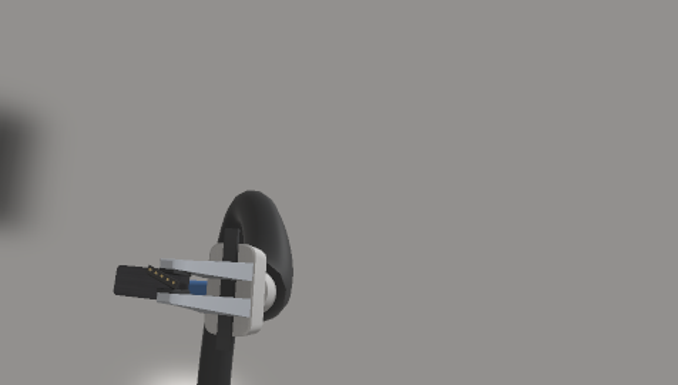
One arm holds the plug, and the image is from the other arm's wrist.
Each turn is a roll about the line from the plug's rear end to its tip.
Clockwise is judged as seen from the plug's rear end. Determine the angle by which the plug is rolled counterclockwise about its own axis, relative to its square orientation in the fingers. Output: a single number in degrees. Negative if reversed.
25
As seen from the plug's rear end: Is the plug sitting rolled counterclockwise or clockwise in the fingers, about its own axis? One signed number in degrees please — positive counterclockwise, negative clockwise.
25
